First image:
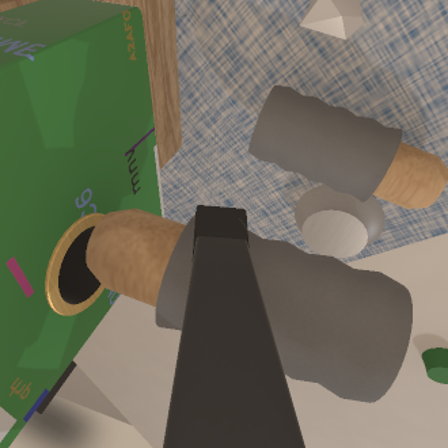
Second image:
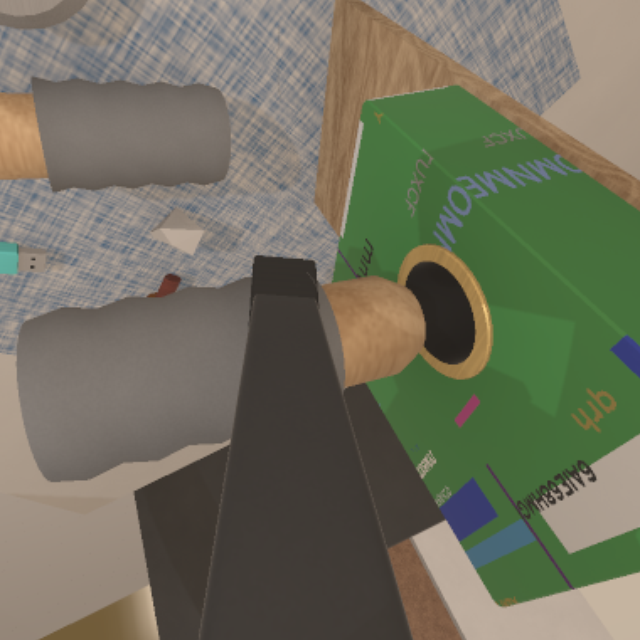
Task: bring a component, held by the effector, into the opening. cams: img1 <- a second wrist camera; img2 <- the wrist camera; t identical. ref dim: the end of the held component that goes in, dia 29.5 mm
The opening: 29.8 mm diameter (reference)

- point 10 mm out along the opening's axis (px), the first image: (111, 273)
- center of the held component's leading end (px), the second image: (402, 320)
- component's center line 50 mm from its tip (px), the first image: (238, 289)
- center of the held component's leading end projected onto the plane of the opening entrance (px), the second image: (416, 316)
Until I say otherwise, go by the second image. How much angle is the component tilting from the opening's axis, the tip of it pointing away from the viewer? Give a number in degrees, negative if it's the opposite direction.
3.1
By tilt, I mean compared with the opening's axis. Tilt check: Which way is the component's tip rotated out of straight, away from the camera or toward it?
The tip is rotated 3.1° away from the camera.
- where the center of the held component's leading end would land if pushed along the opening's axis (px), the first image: (92, 237)
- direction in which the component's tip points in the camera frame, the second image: [0.94, -0.18, 0.29]
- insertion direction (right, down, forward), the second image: [0.93, -0.27, 0.25]
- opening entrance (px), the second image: (436, 313)
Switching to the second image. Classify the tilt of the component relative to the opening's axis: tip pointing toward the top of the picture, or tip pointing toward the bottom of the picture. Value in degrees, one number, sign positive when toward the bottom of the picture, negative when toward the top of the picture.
4.7
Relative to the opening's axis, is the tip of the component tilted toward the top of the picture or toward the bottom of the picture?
down
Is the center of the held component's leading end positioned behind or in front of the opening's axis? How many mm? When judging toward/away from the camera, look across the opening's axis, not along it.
behind, 10 mm
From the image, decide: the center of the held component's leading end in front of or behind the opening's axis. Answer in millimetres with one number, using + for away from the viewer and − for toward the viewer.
10
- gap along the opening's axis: 5 mm
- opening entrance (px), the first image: (88, 265)
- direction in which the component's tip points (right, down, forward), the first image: [-0.94, -0.32, 0.15]
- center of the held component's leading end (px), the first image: (104, 241)
